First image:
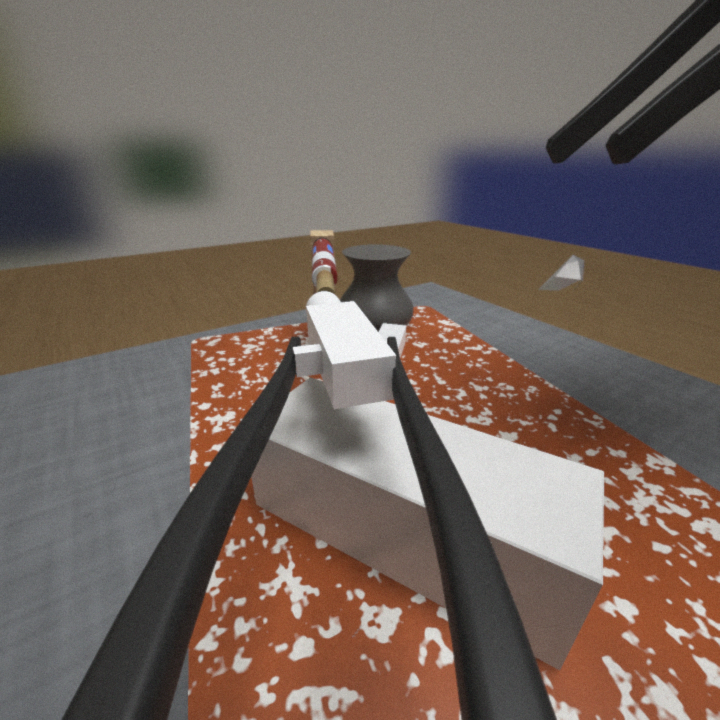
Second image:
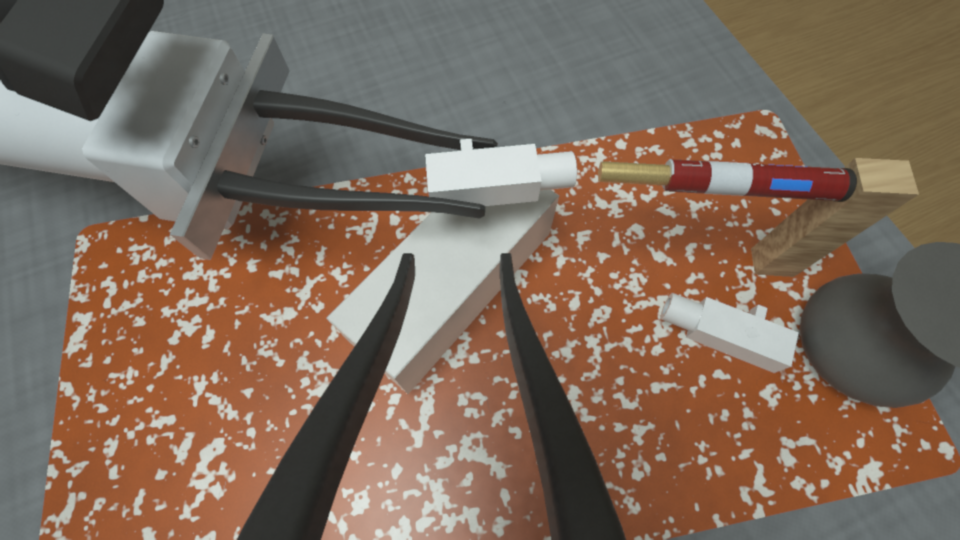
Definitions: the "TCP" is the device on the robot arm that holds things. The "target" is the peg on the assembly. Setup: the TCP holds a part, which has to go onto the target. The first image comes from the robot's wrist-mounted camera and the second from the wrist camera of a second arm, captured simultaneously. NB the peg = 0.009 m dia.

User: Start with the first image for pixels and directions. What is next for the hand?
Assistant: Swing the part's tail end 10° to the left, pivoting on its leading end. Move the part 2 mm to the right and 2 mm toward the viewer. Then guide it straight on.
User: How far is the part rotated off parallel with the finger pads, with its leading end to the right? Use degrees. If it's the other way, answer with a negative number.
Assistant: -16
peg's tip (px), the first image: (326, 296)
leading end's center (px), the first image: (323, 308)
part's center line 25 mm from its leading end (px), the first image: (335, 330)
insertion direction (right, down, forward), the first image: [-0.10, -0.47, 0.88]
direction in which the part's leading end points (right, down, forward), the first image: [-0.27, -0.46, 0.85]
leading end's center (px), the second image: (572, 169)
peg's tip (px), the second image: (600, 171)
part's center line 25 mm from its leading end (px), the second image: (517, 174)
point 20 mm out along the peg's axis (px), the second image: (554, 169)
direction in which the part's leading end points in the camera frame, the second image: [0.99, -0.10, 0.02]
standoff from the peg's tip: 12 mm
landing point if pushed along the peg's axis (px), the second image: (599, 170)
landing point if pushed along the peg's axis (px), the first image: (323, 299)
